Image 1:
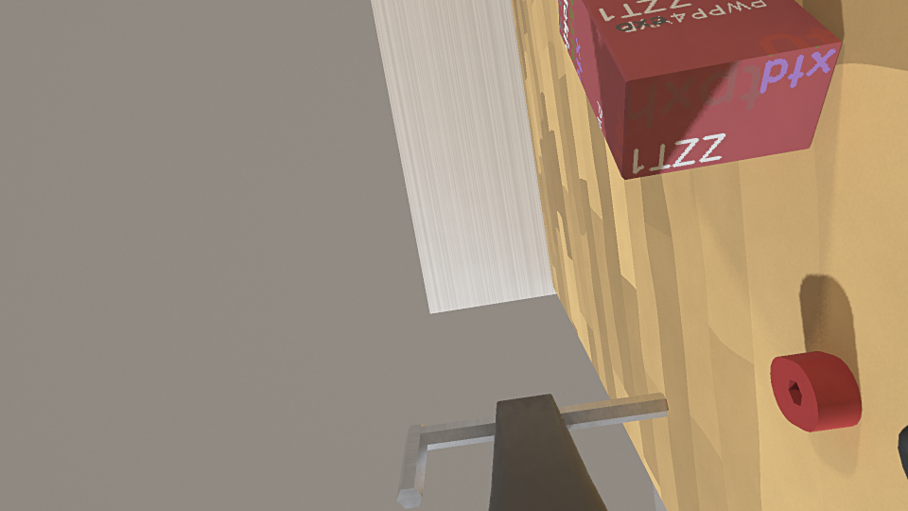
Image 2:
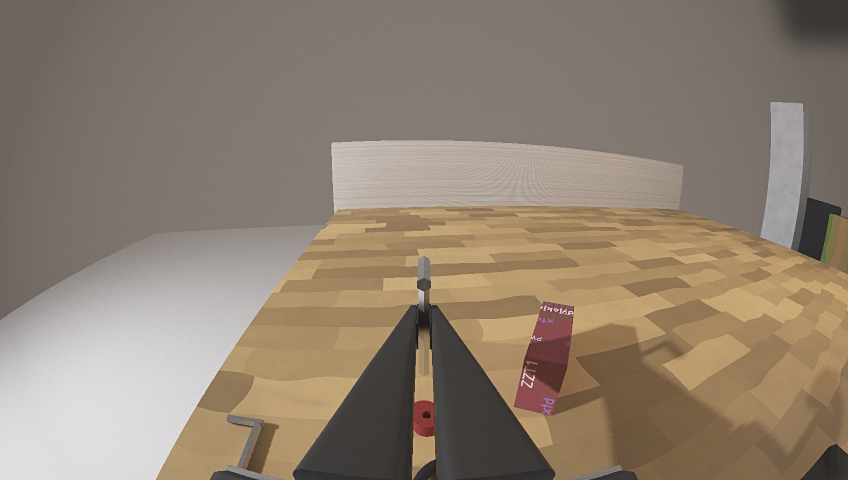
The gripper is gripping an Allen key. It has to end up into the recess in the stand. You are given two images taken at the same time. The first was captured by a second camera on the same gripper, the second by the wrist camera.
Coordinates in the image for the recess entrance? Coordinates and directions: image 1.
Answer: (795, 392)
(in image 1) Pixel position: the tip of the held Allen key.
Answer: (665, 404)
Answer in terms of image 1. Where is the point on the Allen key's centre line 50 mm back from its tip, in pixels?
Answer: (481, 430)
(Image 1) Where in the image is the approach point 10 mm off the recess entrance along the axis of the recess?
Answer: (754, 398)
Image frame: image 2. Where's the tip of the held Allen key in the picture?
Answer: (423, 373)
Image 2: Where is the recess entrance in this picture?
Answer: (427, 414)
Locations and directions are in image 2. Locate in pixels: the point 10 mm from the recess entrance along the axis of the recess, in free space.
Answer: (427, 404)
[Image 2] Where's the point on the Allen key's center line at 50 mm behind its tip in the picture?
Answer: (423, 297)
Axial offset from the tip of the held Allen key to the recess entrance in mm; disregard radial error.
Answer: 31 mm
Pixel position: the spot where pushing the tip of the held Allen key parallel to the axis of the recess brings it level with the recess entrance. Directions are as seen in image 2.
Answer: (423, 408)
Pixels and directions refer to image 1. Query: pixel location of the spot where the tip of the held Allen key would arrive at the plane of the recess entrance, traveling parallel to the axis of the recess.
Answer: (783, 387)
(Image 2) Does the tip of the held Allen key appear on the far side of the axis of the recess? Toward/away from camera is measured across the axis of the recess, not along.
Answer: Yes
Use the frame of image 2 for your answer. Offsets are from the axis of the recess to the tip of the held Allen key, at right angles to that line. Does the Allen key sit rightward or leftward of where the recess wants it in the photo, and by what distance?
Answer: Leftward, 2 mm
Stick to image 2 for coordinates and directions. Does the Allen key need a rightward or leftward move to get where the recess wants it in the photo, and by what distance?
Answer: Rightward, 2 mm
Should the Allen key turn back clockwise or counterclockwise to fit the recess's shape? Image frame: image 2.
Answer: counterclockwise
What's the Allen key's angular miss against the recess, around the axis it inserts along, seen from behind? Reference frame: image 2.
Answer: 18 degrees clockwise
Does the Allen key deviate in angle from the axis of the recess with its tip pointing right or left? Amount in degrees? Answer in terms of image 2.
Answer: 0°
